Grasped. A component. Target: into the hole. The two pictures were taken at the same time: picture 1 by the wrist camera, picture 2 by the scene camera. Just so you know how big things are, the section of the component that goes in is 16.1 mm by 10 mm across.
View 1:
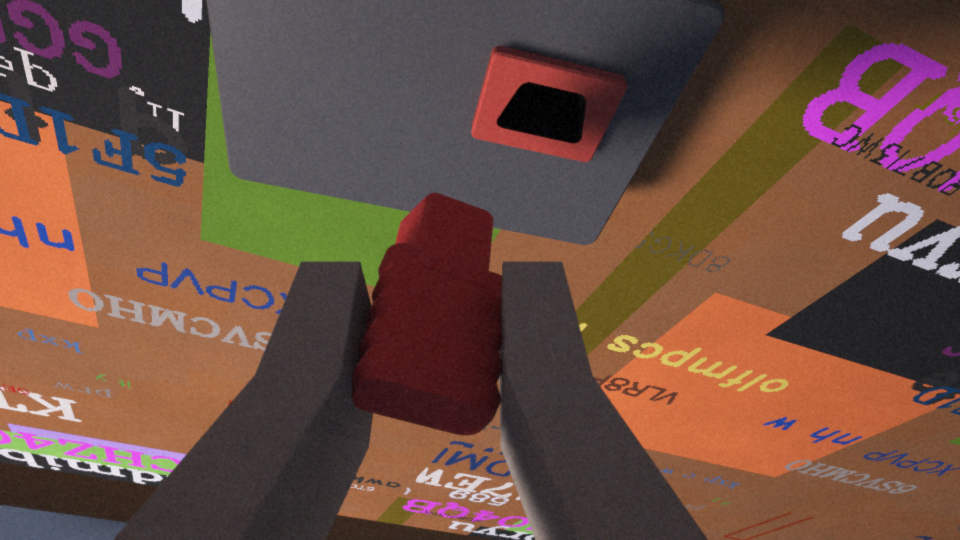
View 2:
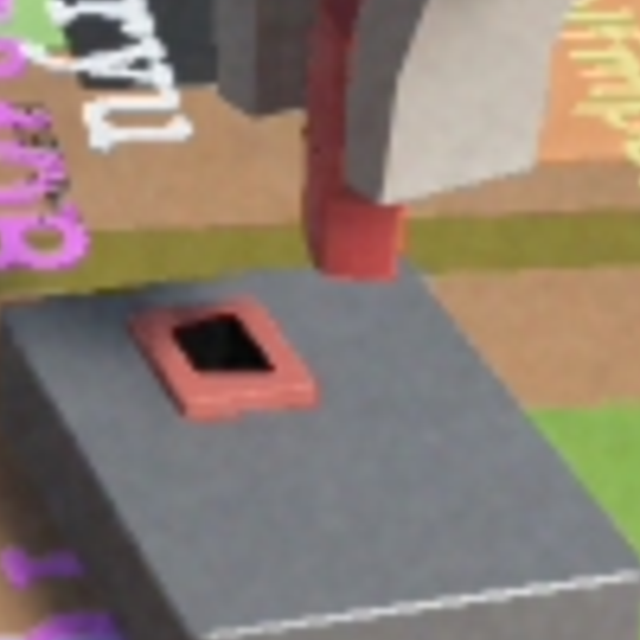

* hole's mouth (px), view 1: [546, 112]
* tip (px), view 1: [452, 220]
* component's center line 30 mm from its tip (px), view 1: [428, 375]
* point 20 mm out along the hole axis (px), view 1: [550, 186]
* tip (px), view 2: [345, 249]
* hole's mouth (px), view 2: [218, 346]
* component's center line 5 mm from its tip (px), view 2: [348, 215]
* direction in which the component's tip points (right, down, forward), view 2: [0.02, 0.87, 0.49]
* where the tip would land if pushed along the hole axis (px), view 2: [336, 388]
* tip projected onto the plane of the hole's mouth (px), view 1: [459, 144]
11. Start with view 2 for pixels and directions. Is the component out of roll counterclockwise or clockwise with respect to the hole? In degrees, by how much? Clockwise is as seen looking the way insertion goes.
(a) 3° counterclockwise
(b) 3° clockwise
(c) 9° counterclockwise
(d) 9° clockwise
d
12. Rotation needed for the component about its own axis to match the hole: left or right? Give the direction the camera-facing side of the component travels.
right
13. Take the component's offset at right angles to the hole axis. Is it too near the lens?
Yes
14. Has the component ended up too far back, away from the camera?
No
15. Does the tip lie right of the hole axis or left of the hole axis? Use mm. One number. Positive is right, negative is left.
15.4
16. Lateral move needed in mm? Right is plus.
-15.4 mm
